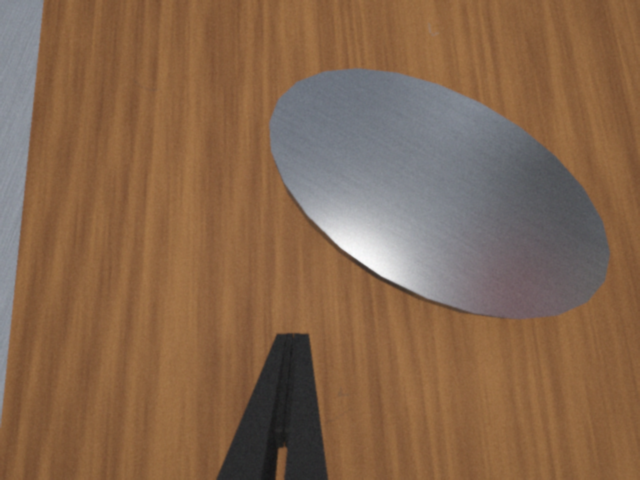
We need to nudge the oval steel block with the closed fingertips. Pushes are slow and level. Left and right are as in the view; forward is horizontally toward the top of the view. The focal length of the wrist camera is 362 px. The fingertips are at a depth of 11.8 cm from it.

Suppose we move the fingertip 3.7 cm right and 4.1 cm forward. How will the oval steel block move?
It slides along with almost no turn.

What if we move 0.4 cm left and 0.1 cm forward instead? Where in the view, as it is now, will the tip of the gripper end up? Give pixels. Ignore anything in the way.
(282, 336)

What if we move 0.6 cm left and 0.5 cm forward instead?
(274, 323)
